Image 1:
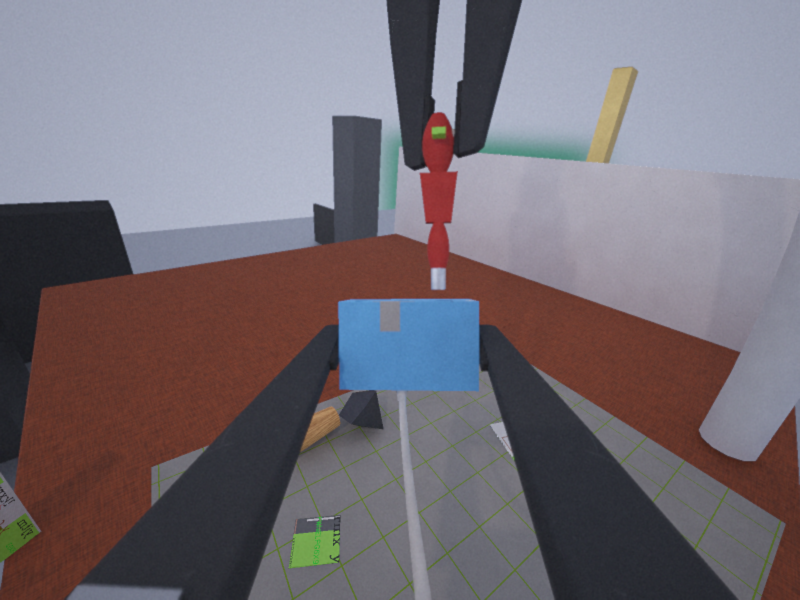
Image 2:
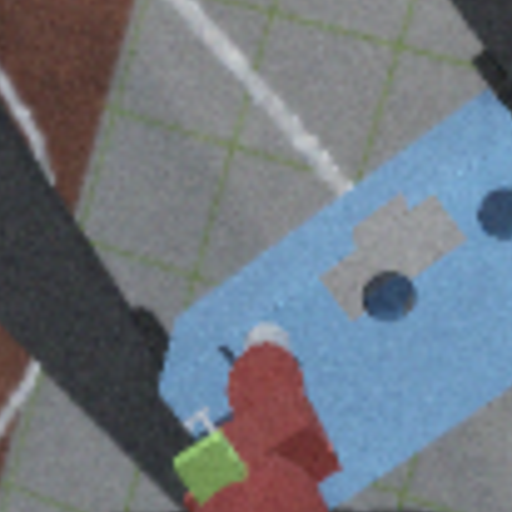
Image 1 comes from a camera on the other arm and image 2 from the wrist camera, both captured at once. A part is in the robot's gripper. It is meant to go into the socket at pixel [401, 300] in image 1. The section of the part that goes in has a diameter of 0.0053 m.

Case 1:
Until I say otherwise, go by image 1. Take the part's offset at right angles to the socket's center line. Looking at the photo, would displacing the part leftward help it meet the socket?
Yes
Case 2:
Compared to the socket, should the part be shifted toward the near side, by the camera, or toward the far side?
Toward the far side, 4.6 mm.
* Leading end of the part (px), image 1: [438, 289]
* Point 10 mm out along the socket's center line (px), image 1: [401, 274]
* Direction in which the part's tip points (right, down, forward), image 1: [0.00, 1.00, 0.03]
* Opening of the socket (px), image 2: [389, 297]
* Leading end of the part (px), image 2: [267, 345]
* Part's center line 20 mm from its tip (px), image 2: [265, 404]
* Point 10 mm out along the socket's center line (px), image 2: [394, 321]
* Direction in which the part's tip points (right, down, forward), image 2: [0.05, -0.31, 0.95]
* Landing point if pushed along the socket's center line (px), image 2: [267, 334]
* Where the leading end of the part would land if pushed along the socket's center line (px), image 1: [438, 301]
